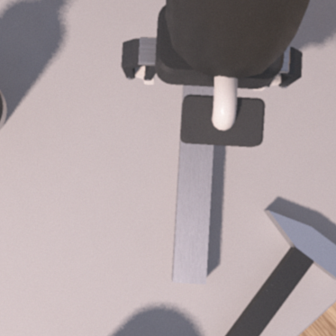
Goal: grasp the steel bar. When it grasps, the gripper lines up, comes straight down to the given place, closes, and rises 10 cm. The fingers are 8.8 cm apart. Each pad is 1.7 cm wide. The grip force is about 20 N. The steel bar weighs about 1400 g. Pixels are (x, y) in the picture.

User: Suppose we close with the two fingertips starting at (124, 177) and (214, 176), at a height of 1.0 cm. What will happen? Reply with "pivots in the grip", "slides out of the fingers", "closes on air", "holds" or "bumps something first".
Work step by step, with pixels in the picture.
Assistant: Way in: clear.
The fingers overlap it by 2.0 cm from their tips.
Width at the pads: 3.1 cm
Once gripped, the pads press on it head-on.
Weight: about 1400 g
Center of mass: (193, 180), 0.4 cm horizontally from the middle of where it's gripped
The pads can hold that.
Answer: holds
